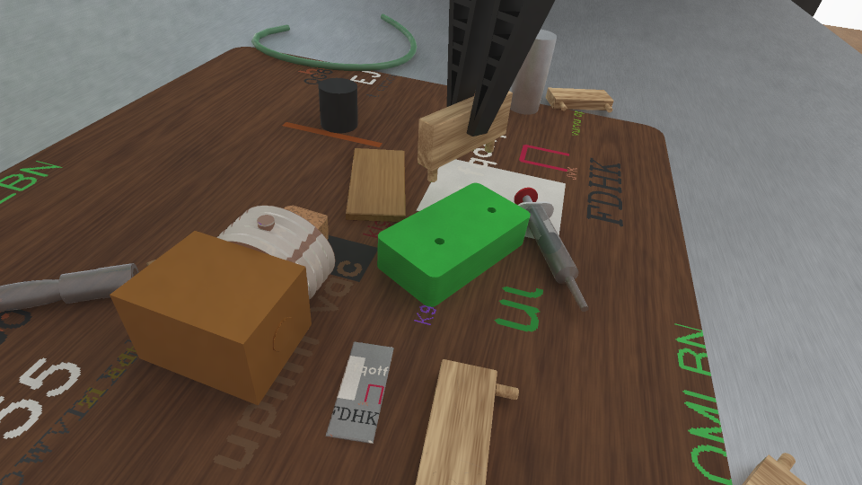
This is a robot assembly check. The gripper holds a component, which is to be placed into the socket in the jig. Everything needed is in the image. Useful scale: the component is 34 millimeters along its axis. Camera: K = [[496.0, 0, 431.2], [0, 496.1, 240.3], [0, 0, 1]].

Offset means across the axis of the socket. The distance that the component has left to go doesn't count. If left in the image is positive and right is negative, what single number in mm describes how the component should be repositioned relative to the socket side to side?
-8 mm
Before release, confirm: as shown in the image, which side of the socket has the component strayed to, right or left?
Left
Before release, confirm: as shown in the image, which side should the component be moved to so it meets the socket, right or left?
Right
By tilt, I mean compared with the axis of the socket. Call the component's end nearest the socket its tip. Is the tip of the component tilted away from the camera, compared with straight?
Yes
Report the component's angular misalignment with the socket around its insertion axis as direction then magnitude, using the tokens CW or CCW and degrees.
CW 1.6
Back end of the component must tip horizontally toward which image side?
Right
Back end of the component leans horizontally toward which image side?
Left
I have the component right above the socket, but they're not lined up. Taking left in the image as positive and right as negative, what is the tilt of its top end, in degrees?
1.8°
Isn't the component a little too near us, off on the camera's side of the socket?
No
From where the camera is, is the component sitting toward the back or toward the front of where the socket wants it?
back
